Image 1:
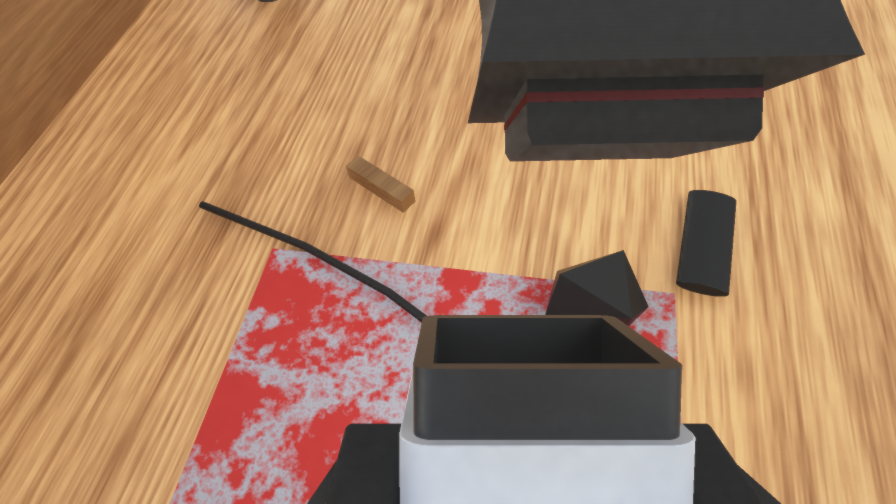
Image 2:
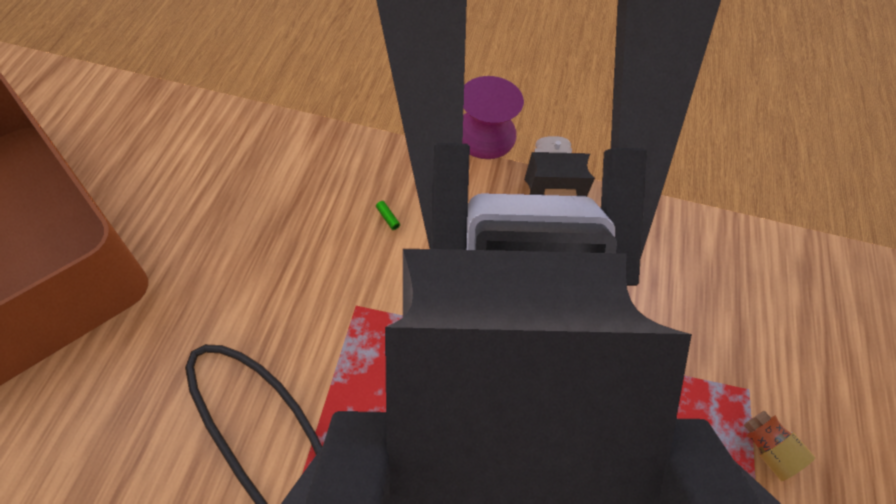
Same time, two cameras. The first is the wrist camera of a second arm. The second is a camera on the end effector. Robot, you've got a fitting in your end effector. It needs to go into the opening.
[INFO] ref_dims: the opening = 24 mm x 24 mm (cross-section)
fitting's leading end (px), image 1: [612, 152]
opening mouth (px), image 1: [531, 337]
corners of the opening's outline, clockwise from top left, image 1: [437, 318], [602, 318], [660, 363], [433, 363]
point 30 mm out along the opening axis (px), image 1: [534, 94]
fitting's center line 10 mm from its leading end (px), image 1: [612, 68]
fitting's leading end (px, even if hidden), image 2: [503, 344]
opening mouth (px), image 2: [541, 297]
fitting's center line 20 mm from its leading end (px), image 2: [515, 414]
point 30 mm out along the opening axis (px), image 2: [565, 372]
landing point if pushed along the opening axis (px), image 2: [496, 292]
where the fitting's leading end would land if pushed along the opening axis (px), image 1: [608, 338]
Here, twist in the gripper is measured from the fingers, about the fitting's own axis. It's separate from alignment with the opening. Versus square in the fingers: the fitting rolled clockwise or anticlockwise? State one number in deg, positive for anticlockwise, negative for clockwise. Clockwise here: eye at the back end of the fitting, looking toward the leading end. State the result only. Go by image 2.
0
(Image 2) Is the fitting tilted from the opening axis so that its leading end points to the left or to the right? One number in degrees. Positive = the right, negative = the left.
-1
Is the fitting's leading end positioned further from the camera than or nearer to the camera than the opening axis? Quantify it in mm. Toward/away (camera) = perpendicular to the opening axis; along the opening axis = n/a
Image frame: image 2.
3 mm nearer
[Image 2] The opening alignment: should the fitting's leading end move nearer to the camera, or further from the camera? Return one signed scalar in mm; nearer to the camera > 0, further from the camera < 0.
-3
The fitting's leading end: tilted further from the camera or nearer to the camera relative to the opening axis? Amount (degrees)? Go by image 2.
1 degree nearer
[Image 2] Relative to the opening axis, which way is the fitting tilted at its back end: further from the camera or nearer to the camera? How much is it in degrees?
1 degree further
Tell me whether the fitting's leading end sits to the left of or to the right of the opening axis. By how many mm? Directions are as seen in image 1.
9 mm right
